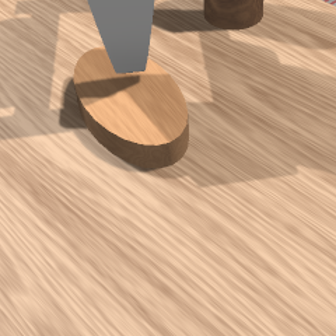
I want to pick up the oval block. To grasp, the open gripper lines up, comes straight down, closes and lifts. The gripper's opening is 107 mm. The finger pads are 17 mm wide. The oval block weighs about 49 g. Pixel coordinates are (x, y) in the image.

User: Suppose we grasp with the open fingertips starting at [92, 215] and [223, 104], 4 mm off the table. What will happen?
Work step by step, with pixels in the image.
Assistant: Way in: clear.
The fingers overlap it by 14 mm from their tips.
They meet a corner or a slope.
That's too steep for friction to hold.
Answer: It slips out as the fingers close.
